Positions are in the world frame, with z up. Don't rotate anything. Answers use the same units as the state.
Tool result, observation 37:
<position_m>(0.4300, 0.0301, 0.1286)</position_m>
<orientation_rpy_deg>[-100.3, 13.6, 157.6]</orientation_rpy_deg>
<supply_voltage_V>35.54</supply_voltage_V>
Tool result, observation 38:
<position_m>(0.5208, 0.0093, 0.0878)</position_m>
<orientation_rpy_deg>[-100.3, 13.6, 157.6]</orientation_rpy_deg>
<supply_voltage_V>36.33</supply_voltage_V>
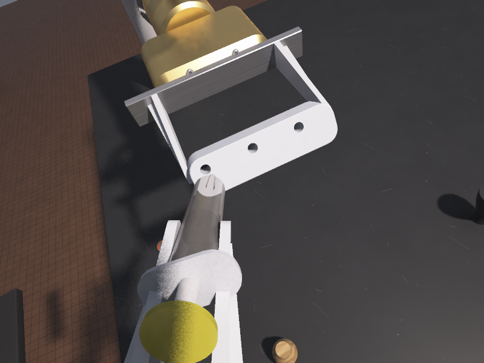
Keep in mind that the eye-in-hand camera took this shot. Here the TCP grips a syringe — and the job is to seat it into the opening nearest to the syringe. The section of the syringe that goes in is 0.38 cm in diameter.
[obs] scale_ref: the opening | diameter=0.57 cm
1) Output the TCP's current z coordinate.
0.0878
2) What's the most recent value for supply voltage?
36.33 V
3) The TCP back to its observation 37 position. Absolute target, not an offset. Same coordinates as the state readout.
(0.4300, 0.0301, 0.1286)
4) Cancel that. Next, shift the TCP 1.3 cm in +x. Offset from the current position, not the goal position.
(0.0130, 0.0000, 0.0000)
